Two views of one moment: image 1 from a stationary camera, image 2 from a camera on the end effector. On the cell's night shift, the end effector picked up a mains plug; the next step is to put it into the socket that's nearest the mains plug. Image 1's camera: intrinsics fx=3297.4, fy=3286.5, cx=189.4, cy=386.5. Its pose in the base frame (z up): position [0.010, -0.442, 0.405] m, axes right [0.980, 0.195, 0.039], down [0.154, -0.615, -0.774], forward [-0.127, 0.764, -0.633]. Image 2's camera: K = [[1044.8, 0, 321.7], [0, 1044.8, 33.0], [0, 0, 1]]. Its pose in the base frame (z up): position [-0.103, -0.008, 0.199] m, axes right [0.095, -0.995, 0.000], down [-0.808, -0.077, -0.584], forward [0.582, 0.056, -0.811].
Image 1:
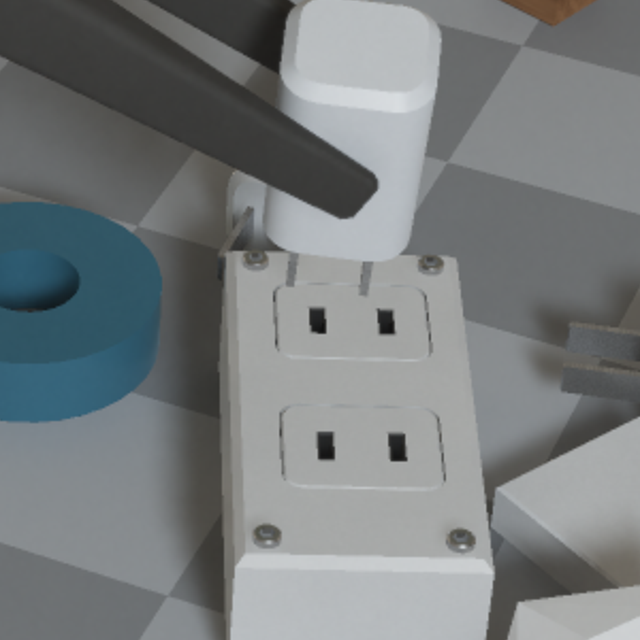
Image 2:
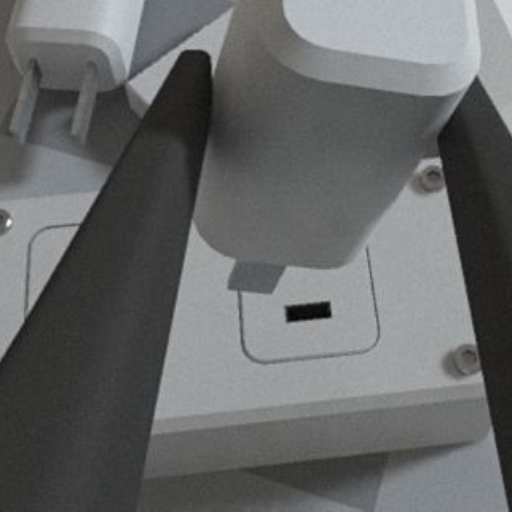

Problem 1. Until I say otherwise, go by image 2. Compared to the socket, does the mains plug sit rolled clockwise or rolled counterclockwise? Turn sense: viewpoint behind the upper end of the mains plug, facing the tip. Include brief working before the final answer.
Across its tip, its midline runs from (229, 244) to (272, 249)
Matched to the socket, that would run from (229, 246) to (272, 247)
So it's rolled about 6° clockwise
Answer: Clockwise
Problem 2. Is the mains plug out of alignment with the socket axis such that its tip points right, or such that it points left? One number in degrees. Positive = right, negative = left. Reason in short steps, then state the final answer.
Tip at (250, 246)
50 mm back along its center line: (345, 38)
If it were straight, that would be at (224, 45)
The difference has a component of 122.3 px right
At about 9.49 px/mm, that's 122.3 / 9.49 = 12.9 mm
Its upper end leans asin(12.9 / 50) = 15° that way, so its tip points left
Answer: -15
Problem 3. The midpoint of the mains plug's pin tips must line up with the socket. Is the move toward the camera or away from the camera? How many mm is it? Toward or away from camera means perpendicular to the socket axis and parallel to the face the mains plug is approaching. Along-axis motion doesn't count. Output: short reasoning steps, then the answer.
Image 2: tip at (250, 246), socket at (304, 276)
Image 1: tip at (327, 278), socket at (361, 446)
Let g be the gap along the axis, d the offset away from image 2's camera, and s the offset to the right in image 2
s ≈ -7.9 mm
In image 2 it looks 4.4 mm out along the axis: 0.39 g + 0.92 d + 0.05 s = 4.4
In image 1 it looks 28.4 mm out along the axis: 0.77 g + 0.06 d - 0.64 s = 28.4
Solving: g = 30.9 mm, d = -7.9 mm
Answer: Away, 7.9 mm
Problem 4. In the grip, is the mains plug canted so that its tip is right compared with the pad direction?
No
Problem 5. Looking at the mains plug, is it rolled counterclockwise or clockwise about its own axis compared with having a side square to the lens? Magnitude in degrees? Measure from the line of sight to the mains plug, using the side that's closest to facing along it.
Counterclockwise, 20°
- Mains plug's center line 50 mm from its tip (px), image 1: (356, 88)
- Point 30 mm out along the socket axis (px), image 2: (301, 196)
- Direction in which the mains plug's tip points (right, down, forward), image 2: [-0.25, 0.60, 0.76]
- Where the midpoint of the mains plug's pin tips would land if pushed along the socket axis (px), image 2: (261, 324)
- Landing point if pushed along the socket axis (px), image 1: (316, 416)
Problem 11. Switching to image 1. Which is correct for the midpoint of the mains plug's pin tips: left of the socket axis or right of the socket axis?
Left
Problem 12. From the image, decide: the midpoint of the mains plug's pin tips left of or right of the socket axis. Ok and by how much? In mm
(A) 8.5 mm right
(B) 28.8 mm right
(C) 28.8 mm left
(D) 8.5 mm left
D
